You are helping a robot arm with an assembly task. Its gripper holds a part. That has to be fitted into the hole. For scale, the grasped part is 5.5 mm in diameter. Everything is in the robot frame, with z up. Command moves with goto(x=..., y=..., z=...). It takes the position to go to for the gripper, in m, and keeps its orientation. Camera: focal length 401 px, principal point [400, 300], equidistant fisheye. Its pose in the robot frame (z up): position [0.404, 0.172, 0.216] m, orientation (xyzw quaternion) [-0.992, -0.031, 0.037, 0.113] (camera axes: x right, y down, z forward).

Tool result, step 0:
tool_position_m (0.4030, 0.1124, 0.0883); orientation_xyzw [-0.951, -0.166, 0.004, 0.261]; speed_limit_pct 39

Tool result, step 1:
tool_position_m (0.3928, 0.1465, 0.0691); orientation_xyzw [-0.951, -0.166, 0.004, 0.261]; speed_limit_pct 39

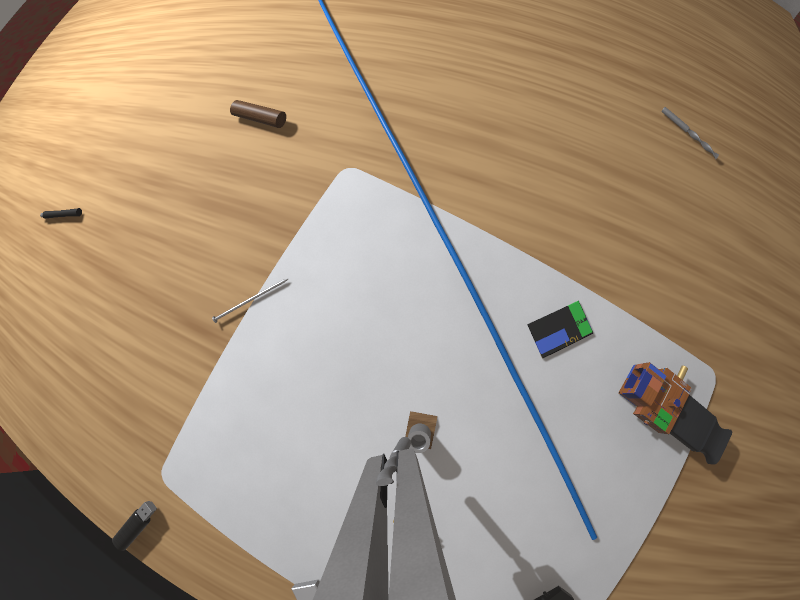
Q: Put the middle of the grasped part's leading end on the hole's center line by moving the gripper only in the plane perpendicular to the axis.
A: goto(x=0.3983, y=0.1427, z=0.0686)

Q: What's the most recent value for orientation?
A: [-0.951, -0.166, 0.004, 0.261]
